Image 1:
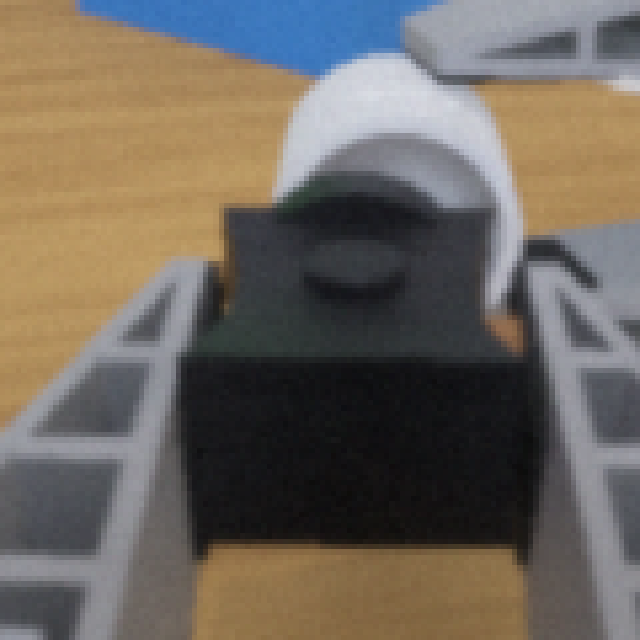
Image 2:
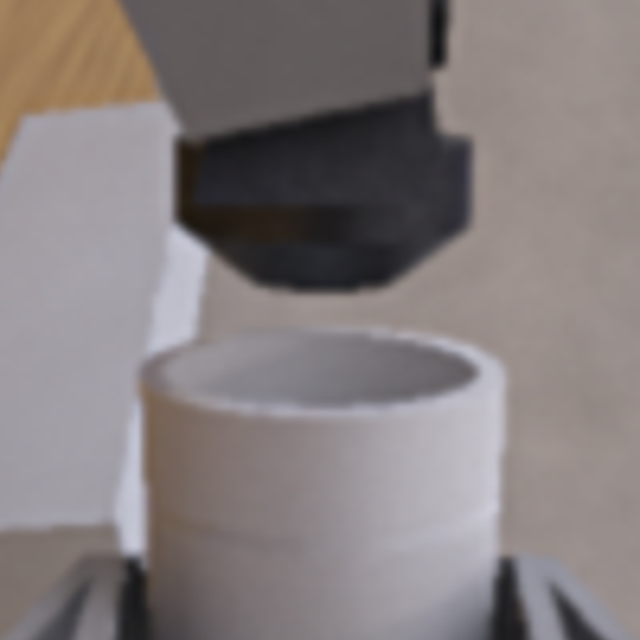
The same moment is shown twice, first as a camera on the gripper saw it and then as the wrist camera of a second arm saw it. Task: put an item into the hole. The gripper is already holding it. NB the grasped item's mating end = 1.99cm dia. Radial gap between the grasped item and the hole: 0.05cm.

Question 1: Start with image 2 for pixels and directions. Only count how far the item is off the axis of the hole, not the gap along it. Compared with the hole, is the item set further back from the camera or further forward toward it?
Further back
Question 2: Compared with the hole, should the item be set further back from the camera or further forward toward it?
Further forward
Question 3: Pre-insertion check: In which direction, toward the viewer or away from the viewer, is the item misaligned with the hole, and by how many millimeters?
Away from the viewer, 3.6 mm
